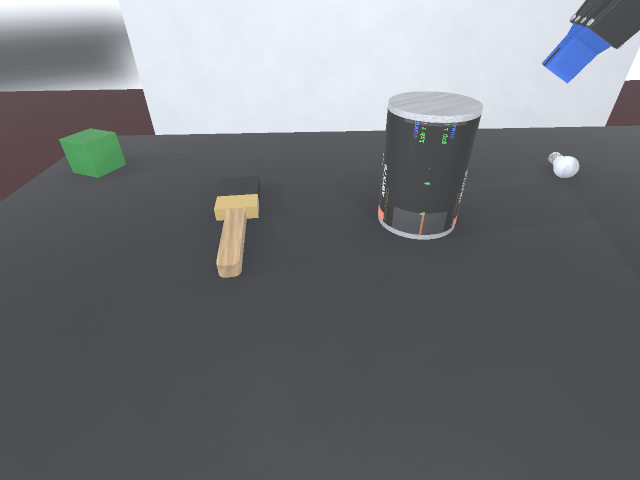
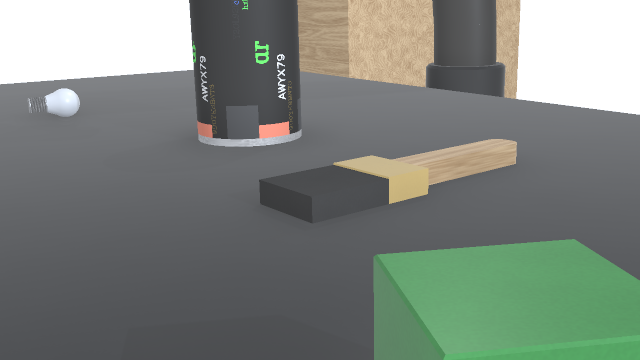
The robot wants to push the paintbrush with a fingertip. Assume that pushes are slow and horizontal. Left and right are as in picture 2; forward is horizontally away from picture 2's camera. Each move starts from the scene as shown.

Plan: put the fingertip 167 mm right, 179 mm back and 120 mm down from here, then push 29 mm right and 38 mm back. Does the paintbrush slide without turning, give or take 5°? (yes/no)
no

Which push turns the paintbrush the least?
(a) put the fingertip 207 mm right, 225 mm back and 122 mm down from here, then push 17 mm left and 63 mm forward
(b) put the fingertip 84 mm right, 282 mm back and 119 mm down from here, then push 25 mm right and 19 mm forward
(b)

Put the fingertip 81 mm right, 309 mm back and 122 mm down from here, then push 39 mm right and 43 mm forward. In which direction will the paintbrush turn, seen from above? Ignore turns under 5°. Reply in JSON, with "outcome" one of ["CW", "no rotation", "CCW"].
{"outcome": "no rotation"}

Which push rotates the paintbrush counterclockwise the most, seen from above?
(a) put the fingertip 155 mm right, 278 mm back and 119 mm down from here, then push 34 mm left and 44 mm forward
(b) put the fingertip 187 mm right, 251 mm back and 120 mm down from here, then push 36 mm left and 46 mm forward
(b)

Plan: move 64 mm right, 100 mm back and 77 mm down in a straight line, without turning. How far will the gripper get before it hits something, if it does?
About 61 mm

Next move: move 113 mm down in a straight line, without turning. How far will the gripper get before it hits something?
All the way

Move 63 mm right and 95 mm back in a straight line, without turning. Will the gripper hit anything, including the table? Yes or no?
No

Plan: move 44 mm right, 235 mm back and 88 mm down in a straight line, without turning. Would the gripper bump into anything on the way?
Yes.
